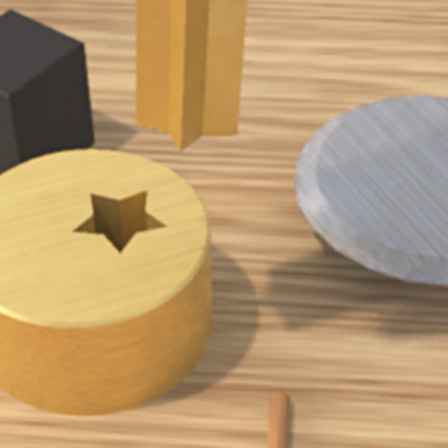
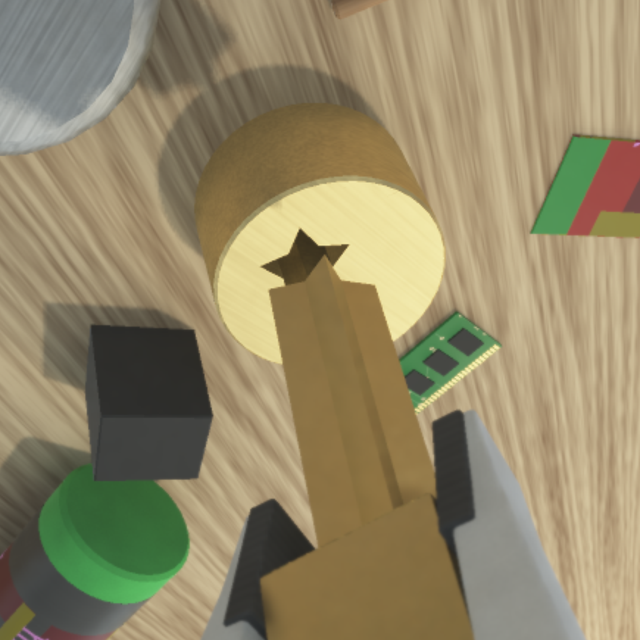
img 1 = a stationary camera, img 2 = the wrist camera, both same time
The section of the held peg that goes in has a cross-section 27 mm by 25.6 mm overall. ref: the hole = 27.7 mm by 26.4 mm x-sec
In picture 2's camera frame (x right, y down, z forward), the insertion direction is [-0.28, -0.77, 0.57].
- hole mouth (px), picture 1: (119, 218)
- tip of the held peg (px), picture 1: (188, 123)
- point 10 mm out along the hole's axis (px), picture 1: (117, 192)
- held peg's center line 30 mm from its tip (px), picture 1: (192, 24)
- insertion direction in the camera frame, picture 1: [0.02, 0.68, 0.74]
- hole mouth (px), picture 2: (307, 266)
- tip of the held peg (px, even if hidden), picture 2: (320, 297)
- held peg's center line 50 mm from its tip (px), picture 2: (357, 444)
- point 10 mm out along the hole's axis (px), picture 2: (314, 288)
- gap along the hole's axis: 37.6 mm
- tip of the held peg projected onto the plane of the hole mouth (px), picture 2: (289, 209)
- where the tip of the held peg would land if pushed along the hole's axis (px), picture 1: (191, 225)
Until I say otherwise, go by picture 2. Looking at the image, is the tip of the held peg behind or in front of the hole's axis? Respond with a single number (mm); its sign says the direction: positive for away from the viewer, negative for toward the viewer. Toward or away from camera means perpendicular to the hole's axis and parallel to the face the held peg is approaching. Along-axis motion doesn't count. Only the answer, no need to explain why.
-21.3
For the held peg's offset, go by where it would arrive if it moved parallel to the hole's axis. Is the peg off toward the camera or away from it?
toward
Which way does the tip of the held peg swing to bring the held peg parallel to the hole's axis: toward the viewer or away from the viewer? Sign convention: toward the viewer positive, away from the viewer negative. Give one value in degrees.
2.7
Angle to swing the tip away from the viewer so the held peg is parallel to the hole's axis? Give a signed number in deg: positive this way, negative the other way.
-2.7
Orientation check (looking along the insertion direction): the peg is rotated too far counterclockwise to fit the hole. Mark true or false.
False
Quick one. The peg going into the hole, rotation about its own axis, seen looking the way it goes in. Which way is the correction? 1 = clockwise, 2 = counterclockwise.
2
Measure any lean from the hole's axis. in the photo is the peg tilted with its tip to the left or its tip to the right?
right
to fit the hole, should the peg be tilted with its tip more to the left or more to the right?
left
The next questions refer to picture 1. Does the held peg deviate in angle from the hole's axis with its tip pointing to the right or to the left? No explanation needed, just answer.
left
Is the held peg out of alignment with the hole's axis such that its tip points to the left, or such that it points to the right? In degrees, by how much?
left, 3.4°
